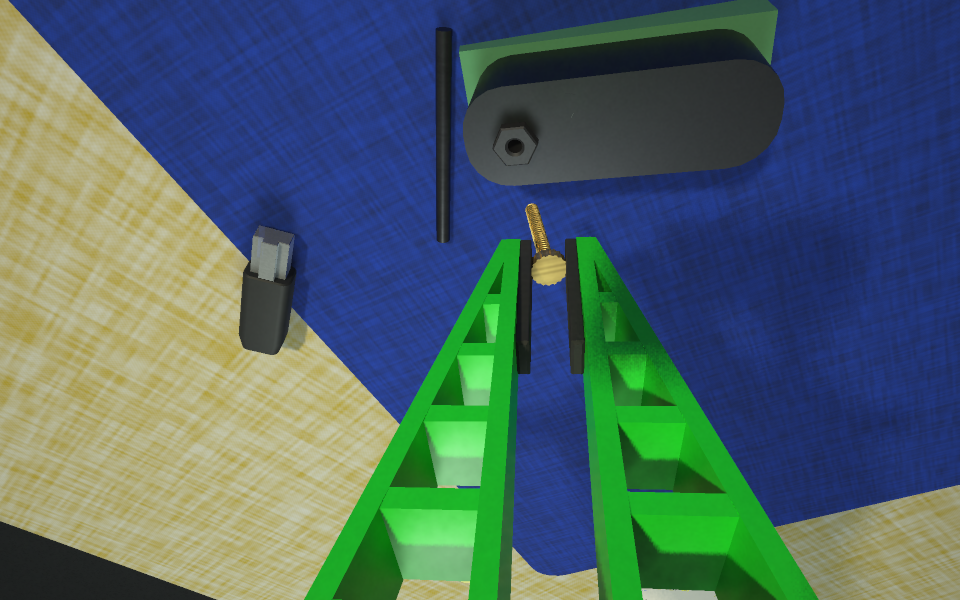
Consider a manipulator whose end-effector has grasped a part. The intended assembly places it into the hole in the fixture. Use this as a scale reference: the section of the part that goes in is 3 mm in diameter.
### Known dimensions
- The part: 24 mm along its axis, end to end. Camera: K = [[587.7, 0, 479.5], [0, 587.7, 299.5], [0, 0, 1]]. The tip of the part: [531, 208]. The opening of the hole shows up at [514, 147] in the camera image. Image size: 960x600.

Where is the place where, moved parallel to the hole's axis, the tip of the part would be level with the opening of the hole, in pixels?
[536, 173]
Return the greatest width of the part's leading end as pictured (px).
13 px
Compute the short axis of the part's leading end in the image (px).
11 px
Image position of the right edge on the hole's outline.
[521, 148]
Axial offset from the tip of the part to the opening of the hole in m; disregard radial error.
0.0170 m
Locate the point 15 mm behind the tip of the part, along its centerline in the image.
[541, 245]
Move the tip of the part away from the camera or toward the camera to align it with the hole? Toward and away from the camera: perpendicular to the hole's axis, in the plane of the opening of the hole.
toward
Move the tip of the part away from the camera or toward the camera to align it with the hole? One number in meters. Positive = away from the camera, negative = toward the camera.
-0.0060
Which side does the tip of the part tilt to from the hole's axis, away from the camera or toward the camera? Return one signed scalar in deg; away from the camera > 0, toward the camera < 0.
2
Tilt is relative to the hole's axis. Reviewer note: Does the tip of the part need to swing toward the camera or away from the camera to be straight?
The tip needs to swing 2° toward the camera.
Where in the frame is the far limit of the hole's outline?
[513, 154]
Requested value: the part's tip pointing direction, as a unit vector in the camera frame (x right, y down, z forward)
[-0.07, -0.62, 0.78]
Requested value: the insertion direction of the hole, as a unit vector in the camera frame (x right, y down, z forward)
[0.13, -0.63, 0.77]
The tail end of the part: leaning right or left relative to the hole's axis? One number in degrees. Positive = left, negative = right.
-11
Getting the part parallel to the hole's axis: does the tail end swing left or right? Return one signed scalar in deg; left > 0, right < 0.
11
